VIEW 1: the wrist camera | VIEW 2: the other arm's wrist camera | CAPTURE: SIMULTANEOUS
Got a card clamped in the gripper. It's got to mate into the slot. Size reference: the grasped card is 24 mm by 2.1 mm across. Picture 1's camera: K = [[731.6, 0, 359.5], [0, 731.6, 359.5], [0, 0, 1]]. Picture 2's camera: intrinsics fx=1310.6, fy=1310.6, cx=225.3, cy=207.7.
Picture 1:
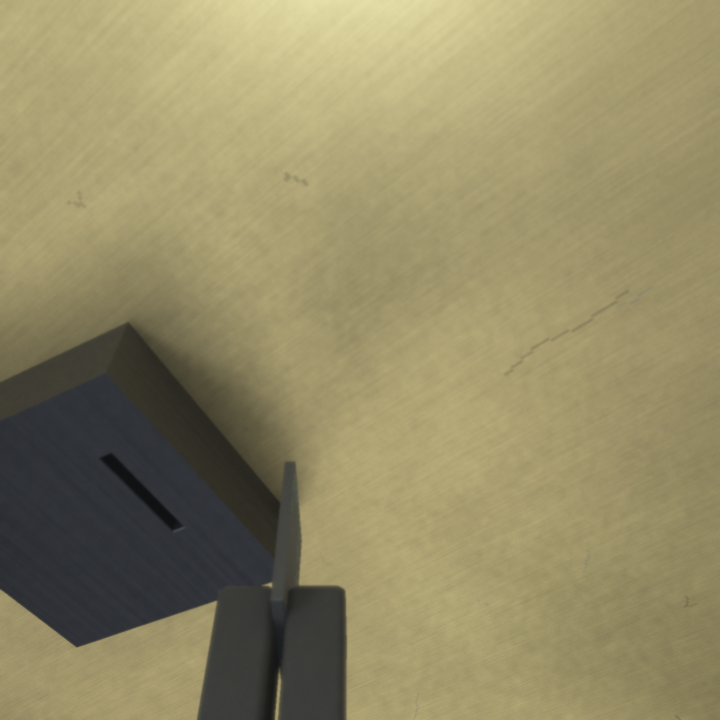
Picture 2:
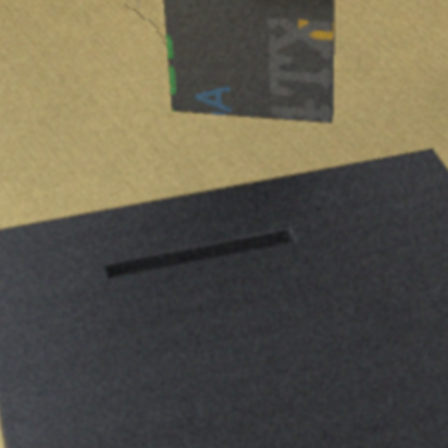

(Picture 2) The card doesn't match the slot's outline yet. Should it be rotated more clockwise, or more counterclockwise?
It should be rotated more counterclockwise.
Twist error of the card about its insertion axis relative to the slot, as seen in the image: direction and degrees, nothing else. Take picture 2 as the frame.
clockwise 27°
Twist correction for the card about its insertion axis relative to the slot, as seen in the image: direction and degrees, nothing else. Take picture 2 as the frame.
counterclockwise 27°
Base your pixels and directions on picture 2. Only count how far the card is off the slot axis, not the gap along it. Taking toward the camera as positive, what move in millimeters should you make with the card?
30.3 mm
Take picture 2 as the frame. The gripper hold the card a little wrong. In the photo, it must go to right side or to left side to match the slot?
Left side
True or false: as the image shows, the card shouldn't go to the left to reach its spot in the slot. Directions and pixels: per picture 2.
False
